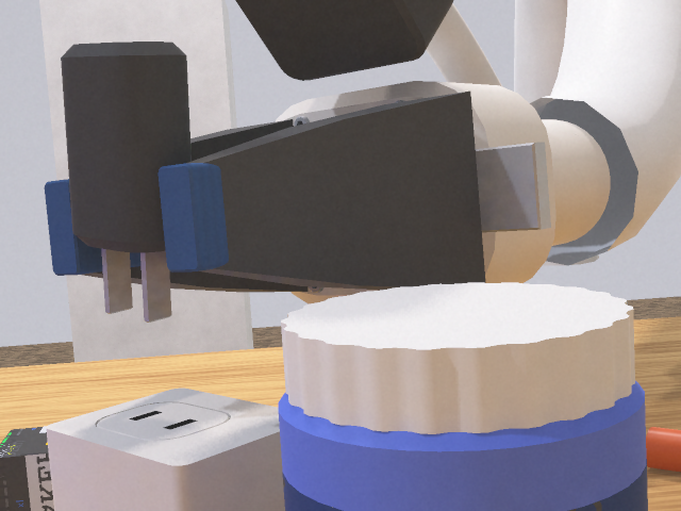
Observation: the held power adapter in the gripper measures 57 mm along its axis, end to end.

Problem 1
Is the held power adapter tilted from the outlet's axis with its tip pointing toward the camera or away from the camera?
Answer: Away
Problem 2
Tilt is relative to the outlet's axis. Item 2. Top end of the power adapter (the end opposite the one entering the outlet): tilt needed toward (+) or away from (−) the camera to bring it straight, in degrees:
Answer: -4°
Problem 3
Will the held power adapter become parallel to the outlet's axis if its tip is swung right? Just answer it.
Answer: Yes
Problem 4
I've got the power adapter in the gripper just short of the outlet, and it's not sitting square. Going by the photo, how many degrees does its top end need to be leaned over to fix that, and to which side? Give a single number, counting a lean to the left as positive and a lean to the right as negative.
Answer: 2°
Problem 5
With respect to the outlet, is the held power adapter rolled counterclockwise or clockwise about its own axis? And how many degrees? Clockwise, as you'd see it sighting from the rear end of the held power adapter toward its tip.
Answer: Counterclockwise, 4 degrees
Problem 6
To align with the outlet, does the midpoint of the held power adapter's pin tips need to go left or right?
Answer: Right
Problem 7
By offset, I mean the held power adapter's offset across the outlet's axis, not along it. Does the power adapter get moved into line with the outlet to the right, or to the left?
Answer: right
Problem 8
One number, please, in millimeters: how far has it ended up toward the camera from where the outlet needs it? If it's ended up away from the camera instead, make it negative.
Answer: +6.5 mm
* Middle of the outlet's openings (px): (162, 419)
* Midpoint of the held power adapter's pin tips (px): (138, 315)
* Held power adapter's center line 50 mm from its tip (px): (124, 78)
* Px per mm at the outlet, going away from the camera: 1.2
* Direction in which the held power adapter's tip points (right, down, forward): [0.02, 0.98, 0.19]
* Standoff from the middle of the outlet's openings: 25.2 mm
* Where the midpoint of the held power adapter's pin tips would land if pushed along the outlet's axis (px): (148, 429)
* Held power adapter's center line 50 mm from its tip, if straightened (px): (117, 79)
